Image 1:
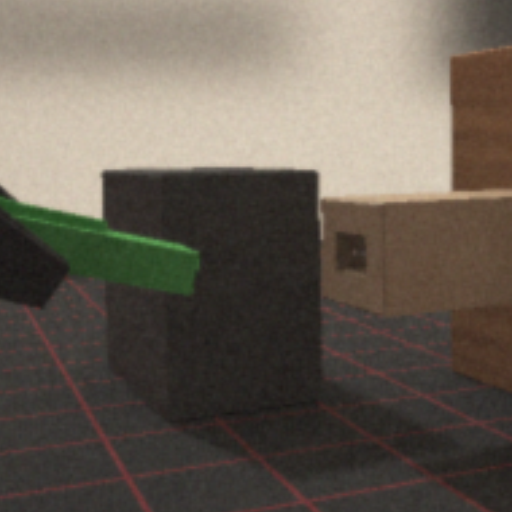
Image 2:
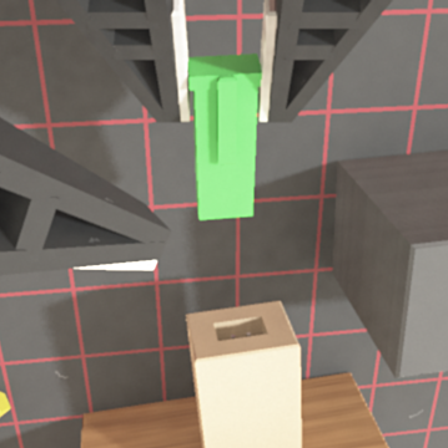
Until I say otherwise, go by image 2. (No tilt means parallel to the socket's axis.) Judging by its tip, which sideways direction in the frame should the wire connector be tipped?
Right

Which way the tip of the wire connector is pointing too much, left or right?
It points too much to the left.

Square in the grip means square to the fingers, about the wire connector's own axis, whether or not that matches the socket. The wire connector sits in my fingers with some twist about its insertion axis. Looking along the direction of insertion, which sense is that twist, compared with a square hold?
Counterclockwise

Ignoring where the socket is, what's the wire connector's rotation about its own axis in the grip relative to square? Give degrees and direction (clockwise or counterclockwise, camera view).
7° counterclockwise

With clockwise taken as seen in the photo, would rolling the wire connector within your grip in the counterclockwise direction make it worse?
Yes

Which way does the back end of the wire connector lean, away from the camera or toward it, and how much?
Toward the camera, 14 degrees.

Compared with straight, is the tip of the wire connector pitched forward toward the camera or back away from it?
The tip is pitched back away from the camera.

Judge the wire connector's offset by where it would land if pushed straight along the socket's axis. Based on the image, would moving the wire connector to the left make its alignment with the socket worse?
Yes
